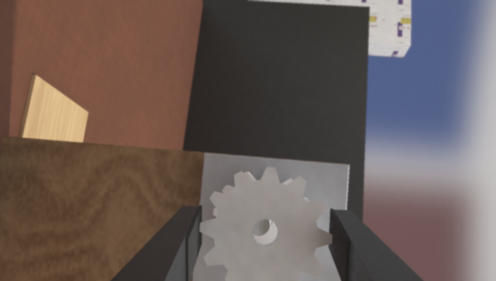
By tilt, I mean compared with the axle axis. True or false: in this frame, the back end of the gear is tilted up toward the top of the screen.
True

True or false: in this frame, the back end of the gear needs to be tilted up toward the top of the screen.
False

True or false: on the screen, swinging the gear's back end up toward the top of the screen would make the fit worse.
True

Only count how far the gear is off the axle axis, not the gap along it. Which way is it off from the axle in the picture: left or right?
Right

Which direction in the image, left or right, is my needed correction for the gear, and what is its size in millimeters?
Left, 2.8 mm

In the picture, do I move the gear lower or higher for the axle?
Move it higher in the picture.

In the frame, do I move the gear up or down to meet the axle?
up

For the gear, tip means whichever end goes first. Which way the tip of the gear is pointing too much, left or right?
It points too much to the left.

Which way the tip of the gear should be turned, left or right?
It should be turned to the right.
